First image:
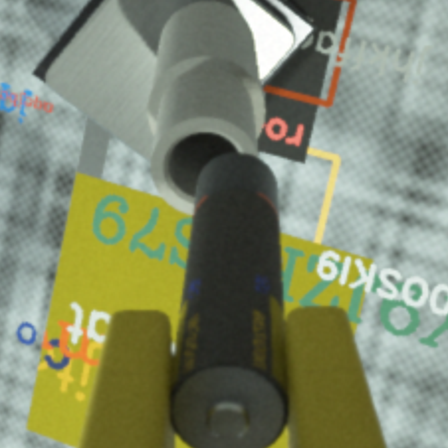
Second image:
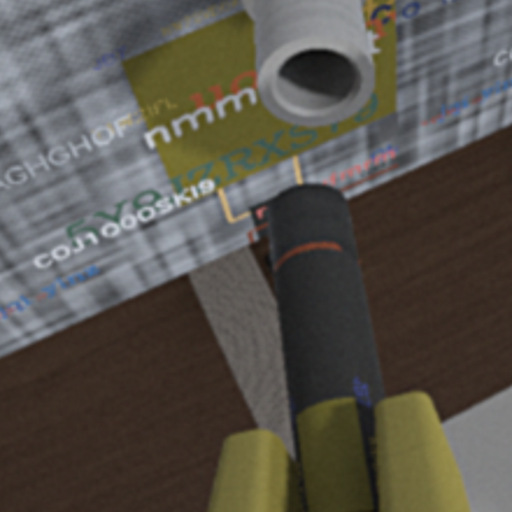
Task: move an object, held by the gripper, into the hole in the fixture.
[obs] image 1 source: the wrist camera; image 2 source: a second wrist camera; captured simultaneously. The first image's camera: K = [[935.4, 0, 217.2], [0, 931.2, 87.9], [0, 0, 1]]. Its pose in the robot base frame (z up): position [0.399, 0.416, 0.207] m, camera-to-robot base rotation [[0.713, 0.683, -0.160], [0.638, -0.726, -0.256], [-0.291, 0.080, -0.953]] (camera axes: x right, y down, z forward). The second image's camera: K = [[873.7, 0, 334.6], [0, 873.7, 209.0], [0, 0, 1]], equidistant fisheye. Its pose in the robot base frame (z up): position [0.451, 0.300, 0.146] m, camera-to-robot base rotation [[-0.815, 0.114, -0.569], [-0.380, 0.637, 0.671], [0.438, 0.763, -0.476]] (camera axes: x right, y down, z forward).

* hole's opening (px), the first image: (205, 167)
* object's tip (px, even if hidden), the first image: (237, 188)
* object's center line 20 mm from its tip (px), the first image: (234, 267)
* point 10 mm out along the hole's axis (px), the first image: (204, 197)
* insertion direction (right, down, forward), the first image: [0.00, -0.33, 0.94]
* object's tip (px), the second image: (307, 208)
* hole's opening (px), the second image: (316, 83)
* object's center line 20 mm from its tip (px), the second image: (327, 337)
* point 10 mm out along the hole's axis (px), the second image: (322, 133)
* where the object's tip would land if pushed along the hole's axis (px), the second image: (298, 117)
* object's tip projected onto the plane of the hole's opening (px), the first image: (234, 136)

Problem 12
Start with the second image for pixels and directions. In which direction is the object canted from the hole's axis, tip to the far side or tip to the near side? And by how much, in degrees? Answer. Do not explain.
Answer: 0.7° to the far side

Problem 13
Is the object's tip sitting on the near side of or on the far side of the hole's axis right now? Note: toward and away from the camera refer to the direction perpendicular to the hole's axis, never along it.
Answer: far side

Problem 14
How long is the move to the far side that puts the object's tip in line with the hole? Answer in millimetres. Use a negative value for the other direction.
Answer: -5.9

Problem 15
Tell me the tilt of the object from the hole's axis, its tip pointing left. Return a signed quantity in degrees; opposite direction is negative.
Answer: 2.3

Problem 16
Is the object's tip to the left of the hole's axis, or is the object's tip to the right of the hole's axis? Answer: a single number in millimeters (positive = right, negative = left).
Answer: -3.0

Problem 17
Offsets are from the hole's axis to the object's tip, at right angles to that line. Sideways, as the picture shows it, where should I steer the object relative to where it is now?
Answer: Further right

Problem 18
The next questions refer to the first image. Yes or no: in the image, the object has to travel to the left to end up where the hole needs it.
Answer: Yes

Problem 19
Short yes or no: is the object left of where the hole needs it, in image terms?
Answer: No
